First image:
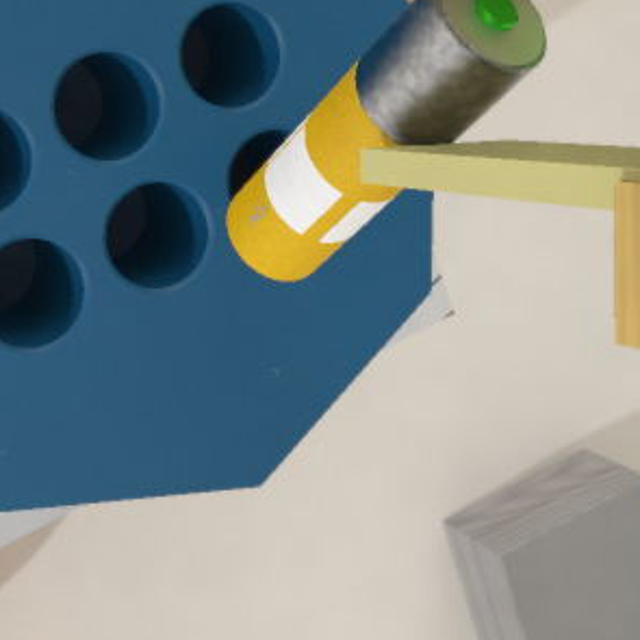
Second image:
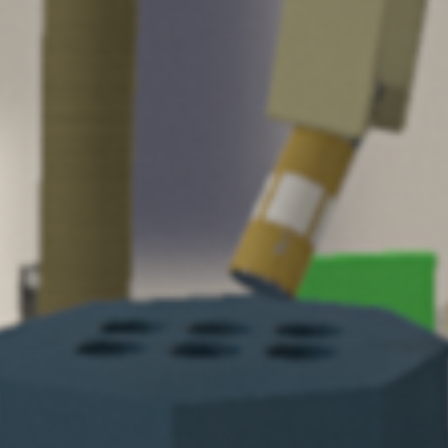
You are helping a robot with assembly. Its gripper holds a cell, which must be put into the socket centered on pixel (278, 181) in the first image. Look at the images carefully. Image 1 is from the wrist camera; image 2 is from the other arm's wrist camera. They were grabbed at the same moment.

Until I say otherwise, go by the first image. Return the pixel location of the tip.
(274, 233)
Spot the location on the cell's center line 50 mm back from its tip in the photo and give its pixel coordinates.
(492, 13)
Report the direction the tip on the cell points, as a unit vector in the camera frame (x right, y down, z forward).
[-0.44, 0.51, 0.74]
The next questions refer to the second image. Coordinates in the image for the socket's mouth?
(301, 350)
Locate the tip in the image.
(260, 286)
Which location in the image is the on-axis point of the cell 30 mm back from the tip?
(318, 156)
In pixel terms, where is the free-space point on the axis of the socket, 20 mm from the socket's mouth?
(302, 250)
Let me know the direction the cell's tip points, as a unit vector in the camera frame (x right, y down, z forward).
[-0.37, 0.86, -0.36]
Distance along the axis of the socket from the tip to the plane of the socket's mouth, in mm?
13.2 mm
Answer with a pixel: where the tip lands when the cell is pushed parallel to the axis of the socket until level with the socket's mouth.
(260, 353)
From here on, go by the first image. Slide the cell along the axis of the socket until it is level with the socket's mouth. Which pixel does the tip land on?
(238, 223)
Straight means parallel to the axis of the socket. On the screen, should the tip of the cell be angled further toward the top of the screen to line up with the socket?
Yes
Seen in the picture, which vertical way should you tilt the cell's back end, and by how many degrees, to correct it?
Down, 34.7°
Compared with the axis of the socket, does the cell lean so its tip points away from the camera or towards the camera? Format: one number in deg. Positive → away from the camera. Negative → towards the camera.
-1.2
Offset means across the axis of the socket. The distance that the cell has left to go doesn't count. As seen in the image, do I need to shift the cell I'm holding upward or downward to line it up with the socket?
upward
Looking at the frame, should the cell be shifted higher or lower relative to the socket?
Higher
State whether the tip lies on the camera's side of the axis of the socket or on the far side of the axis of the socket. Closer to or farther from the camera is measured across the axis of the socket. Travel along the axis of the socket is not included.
Camera's side
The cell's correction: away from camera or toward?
Away from the camera.
